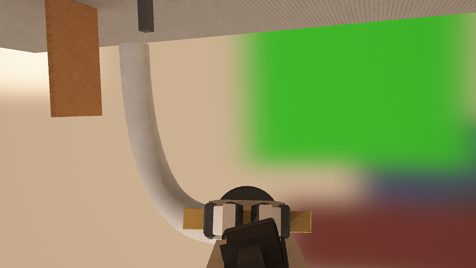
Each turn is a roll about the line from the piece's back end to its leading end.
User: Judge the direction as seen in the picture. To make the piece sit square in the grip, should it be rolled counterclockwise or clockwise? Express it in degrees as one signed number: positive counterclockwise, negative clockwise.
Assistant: -13
